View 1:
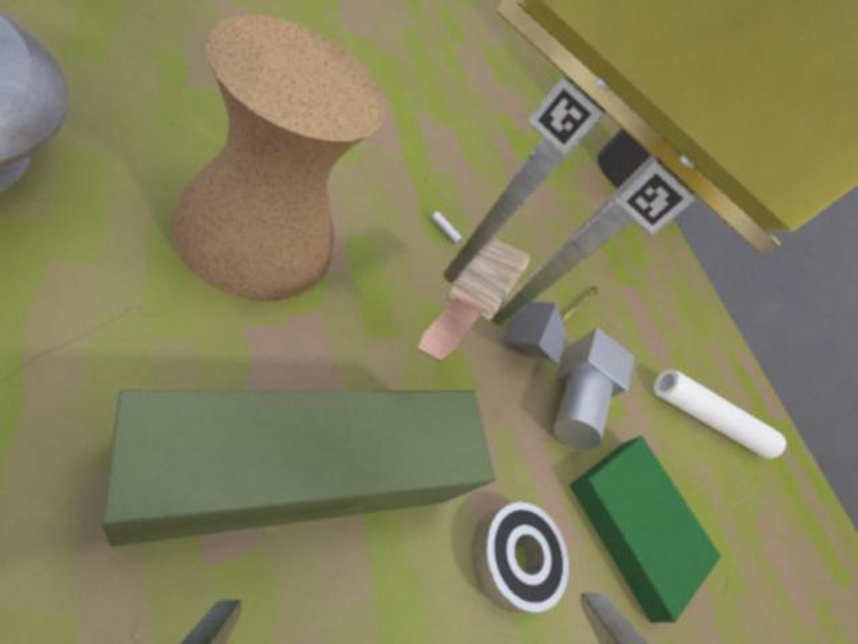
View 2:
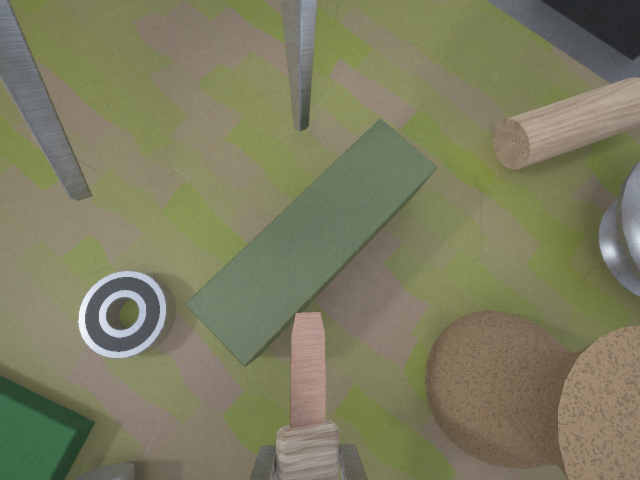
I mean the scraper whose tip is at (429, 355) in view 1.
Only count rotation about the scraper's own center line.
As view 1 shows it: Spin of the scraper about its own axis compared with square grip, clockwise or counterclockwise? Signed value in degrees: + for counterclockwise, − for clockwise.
+19
